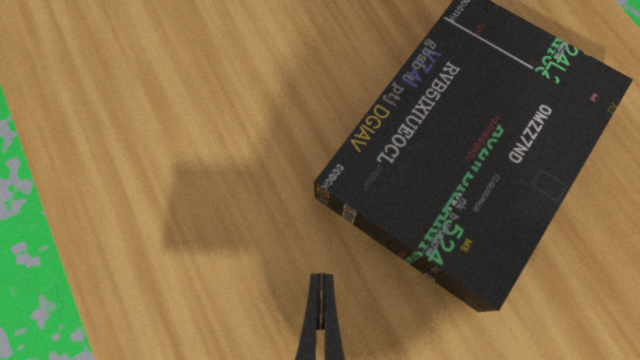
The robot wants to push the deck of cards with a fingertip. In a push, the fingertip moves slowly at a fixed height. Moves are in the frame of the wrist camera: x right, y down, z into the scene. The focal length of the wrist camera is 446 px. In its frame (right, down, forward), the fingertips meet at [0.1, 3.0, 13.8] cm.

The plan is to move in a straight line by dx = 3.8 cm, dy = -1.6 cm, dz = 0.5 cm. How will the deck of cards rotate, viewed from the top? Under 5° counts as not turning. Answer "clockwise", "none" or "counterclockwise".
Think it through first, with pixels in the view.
The push goes from [321, 278] to [438, 226].
In the view, it goes mostly right.
The center of mass is at [470, 139].
The push's line passes below the center of mass.
Pushing right, below the center of mass, turns it counterclockwise.
Answer: counterclockwise
